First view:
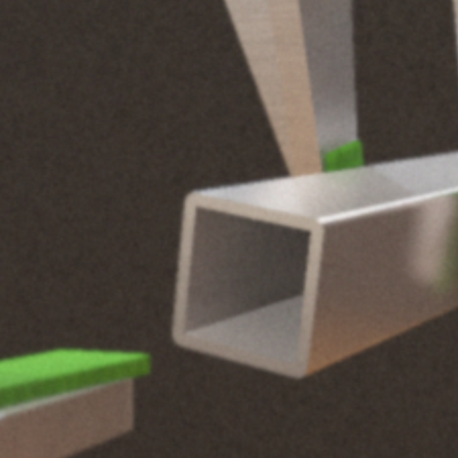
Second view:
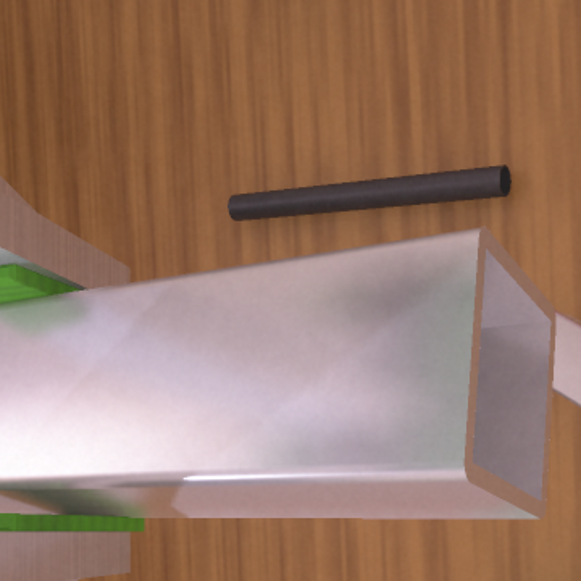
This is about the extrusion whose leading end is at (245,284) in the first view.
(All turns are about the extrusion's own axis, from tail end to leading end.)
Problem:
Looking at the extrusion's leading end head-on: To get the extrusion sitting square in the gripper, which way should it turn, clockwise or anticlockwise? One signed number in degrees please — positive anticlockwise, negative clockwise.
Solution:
8
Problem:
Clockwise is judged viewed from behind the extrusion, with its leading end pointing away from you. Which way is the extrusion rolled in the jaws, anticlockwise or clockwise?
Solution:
anticlockwise
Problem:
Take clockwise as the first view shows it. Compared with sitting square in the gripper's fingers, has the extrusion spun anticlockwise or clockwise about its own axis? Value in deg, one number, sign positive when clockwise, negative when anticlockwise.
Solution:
8
